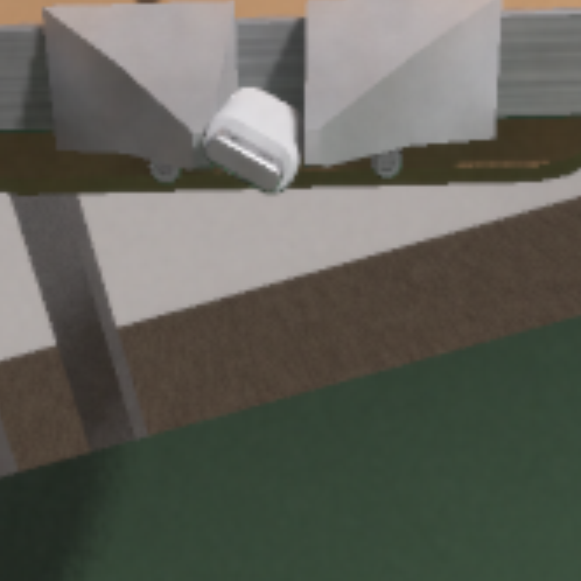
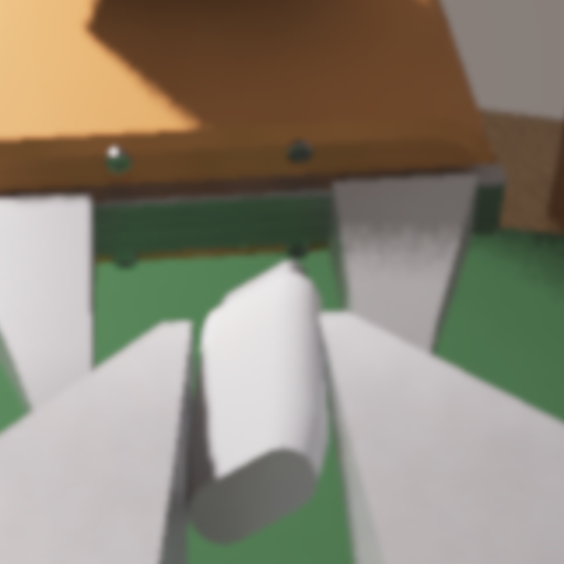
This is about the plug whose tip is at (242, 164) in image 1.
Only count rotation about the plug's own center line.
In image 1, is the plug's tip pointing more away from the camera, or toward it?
toward

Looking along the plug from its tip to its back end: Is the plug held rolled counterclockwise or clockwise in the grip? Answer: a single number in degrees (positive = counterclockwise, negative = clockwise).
-28

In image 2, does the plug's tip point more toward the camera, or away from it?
away
